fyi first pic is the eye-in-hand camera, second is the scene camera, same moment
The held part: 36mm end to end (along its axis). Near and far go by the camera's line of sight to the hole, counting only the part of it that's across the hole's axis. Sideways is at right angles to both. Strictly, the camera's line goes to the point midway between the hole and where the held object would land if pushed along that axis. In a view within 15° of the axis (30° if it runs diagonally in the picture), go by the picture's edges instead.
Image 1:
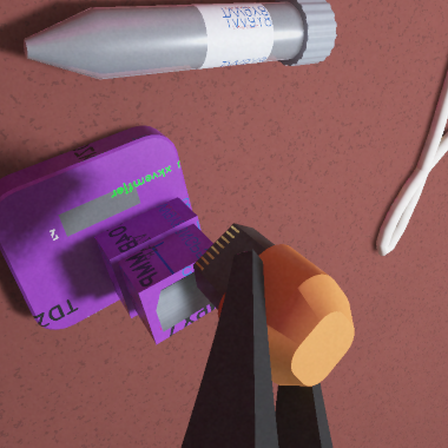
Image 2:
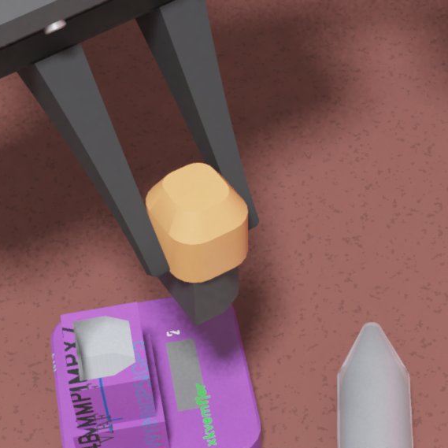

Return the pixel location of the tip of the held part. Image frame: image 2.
[199, 289]
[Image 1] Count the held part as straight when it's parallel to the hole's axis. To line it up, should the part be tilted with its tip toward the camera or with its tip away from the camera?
Tilt it 2° with its tip toward the camera.
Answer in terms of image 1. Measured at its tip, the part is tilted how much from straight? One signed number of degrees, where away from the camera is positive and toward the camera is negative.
+2°
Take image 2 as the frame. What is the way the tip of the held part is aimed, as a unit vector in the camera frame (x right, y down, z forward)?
[0.05, 0.64, 0.76]
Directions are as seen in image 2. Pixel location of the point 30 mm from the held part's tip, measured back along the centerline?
[196, 205]
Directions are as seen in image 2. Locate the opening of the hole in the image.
[104, 346]
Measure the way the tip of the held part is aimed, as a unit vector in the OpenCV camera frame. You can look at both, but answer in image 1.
[-0.57, -0.26, 0.78]
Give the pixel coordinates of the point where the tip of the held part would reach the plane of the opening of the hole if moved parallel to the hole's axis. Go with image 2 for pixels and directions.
[206, 345]
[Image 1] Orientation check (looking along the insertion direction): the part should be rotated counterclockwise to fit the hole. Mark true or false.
False
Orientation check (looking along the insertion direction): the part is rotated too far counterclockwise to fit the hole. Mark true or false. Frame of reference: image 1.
True
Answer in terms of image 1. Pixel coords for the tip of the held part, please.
[228, 259]
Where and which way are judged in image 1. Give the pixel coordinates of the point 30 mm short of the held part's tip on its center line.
[304, 330]
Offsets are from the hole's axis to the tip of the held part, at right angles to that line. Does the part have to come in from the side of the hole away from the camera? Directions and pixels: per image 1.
No
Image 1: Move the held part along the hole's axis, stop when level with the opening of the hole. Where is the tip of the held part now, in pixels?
[186, 217]
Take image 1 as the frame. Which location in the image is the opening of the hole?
[188, 296]
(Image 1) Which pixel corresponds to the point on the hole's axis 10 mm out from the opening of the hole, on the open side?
[203, 316]
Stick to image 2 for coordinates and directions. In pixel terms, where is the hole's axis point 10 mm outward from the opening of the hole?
[99, 322]
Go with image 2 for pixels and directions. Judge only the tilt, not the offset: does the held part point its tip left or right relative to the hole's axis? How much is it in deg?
Left, 3°
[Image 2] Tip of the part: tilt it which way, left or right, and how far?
3° to the right
